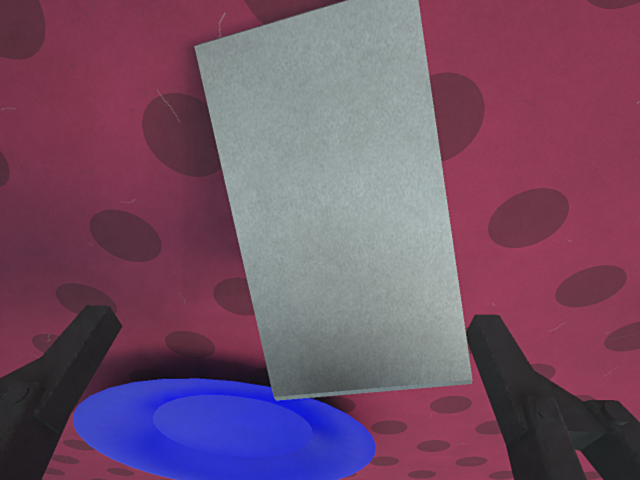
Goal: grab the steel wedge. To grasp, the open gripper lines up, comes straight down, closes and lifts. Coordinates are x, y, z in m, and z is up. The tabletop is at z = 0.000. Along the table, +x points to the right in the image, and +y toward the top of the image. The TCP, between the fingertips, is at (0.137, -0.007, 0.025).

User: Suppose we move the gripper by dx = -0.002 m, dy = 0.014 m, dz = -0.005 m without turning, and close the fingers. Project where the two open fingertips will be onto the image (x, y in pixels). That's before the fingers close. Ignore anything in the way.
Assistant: (100, 273) and (471, 281)

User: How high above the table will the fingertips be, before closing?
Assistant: 0.020 m

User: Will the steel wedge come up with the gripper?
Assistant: Yes.

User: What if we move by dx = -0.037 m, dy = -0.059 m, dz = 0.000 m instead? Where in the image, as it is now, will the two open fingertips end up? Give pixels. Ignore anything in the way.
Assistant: (86, 400) and (338, 407)
